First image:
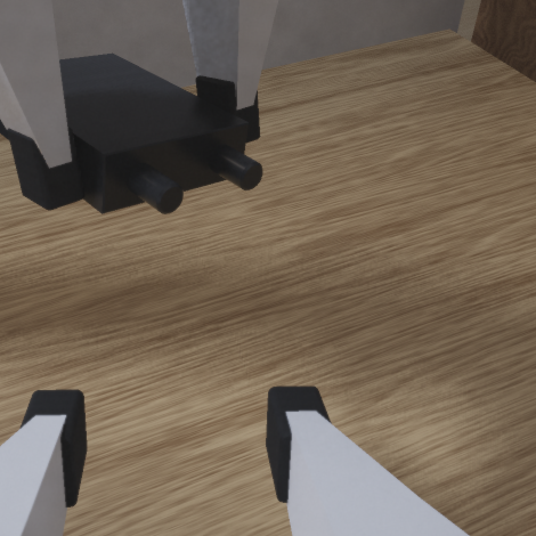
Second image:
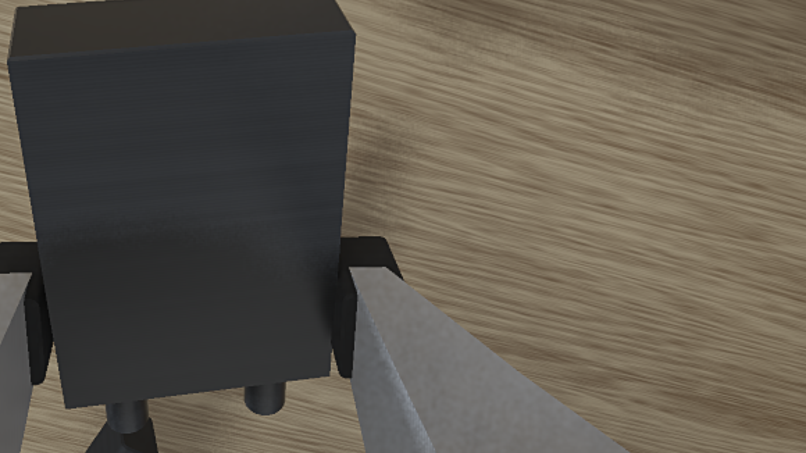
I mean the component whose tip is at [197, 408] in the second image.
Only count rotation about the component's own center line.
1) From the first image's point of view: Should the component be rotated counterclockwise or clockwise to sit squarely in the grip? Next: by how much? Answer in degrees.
6° counterclockwise
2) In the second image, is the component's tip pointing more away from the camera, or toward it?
away
